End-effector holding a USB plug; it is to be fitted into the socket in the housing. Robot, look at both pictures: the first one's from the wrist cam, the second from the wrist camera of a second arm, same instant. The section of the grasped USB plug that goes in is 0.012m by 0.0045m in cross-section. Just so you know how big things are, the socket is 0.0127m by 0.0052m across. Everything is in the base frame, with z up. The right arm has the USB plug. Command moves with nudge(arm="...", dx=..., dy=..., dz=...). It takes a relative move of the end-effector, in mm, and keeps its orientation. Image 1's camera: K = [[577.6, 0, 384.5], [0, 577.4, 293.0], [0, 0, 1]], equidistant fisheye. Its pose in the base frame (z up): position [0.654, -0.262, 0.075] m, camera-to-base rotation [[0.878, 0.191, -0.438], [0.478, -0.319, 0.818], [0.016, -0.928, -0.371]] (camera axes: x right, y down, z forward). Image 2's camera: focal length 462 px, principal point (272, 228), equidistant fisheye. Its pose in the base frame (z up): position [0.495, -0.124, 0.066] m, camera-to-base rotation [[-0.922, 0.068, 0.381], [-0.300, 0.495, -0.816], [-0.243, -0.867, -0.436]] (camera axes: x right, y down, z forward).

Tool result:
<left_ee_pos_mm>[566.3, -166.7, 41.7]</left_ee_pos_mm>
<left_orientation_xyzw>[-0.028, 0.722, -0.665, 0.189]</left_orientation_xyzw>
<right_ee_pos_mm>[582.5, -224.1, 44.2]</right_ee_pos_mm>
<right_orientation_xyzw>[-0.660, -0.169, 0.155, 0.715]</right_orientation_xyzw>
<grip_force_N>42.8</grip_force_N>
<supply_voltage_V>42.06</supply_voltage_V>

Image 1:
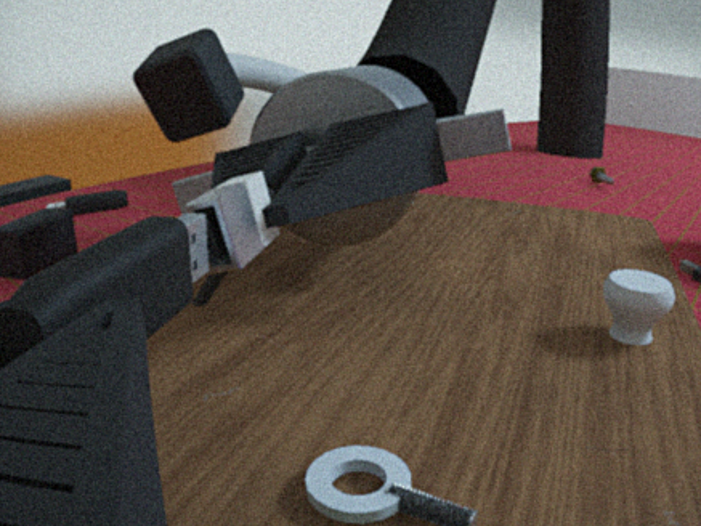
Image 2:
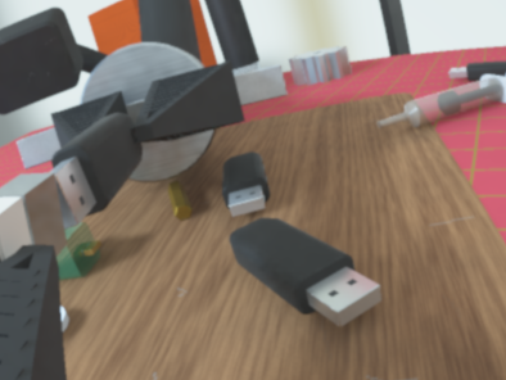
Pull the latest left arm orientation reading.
[-0.028, 0.722, -0.665, 0.189]

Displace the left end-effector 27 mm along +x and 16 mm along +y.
nudge(arm="left", dx=27.0, dy=16.0, dz=0.0)
